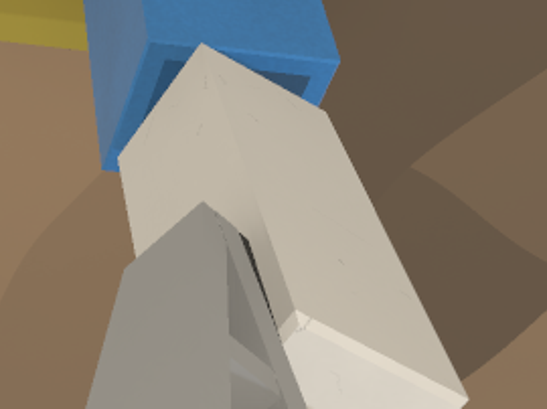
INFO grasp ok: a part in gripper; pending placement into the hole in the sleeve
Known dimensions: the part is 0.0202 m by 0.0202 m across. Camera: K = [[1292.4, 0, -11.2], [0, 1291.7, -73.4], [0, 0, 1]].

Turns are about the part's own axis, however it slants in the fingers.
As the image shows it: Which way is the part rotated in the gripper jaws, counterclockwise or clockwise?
counterclockwise
